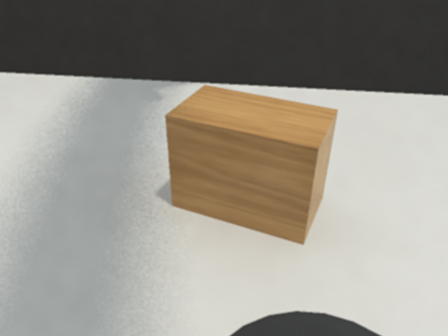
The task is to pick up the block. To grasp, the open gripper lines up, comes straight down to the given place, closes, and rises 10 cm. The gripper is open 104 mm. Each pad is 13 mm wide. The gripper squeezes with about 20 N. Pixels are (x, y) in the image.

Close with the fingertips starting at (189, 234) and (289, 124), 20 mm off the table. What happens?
It's held firmly, and lifts cleanly.
